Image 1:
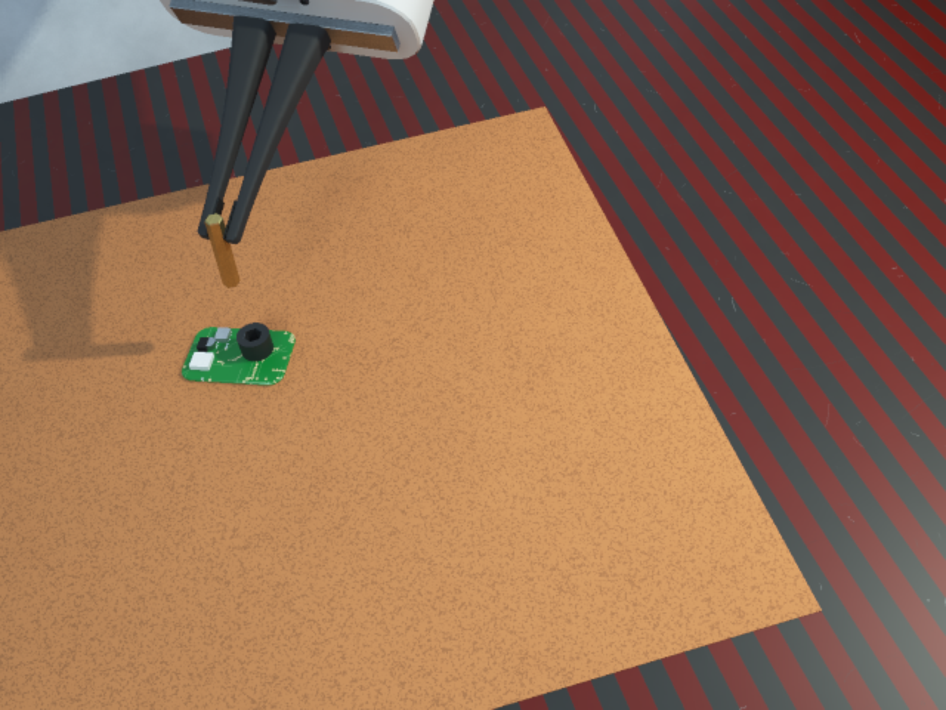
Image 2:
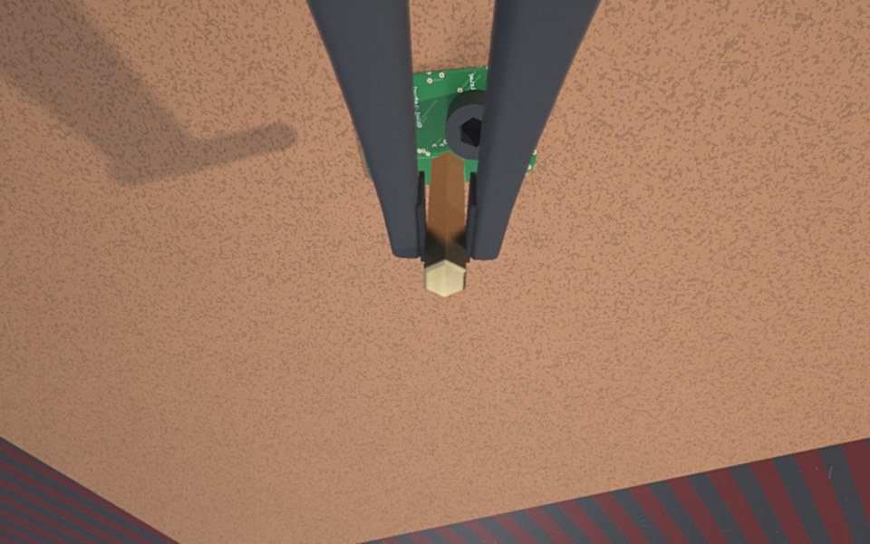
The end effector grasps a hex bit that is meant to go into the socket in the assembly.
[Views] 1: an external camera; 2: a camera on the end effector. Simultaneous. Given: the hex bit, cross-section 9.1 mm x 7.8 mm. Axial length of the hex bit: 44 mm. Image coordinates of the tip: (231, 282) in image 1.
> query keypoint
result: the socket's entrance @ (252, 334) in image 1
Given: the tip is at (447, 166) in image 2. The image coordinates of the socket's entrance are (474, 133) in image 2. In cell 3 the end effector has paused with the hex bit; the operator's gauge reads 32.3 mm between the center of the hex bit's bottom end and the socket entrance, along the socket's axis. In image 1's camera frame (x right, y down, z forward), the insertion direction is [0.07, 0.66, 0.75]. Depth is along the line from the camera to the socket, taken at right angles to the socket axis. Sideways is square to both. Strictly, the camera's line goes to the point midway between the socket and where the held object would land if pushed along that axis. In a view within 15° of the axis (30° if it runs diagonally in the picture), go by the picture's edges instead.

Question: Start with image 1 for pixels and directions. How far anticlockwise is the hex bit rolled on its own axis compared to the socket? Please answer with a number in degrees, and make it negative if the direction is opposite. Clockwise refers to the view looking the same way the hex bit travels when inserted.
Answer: -8

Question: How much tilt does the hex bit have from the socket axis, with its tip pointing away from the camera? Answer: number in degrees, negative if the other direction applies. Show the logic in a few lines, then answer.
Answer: If it were straight, the hex bit would be seen about 48° from end-on
It's seen about 47° from end-on
Its back end leans 48 - 47 = 1° nearer to the camera, so its tip points further from the camera
So: 1

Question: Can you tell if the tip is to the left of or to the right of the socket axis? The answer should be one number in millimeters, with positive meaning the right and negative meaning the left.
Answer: -1.5

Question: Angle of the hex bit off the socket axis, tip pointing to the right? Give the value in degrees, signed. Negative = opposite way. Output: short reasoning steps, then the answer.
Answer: Tip at (231, 282)
30 mm back along its center line: (219, 240)
If it were straight, that would be at (216, 240)
The difference has a component of 2.5 px to the right
At about 2.05 px/mm, that's 2.5 / 2.05 = 1.2 mm
Its back end leans asin(1.2 / 30) = 2° that way, so its tip points to the left
So: -2

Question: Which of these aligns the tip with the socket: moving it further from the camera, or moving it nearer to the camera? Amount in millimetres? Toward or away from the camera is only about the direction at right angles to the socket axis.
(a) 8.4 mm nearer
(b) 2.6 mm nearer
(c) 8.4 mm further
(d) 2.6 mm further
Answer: a

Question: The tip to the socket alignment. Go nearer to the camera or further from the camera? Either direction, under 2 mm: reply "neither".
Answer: nearer
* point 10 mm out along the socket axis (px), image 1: (248, 322)
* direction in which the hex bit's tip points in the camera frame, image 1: [0.03, 0.65, 0.76]
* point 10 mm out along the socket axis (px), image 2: (473, 148)
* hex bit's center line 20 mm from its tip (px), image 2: (446, 210)
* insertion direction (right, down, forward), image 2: [0.08, -0.63, 0.77]
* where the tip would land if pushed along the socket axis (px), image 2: (454, 113)
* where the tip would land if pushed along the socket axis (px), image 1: (246, 325)
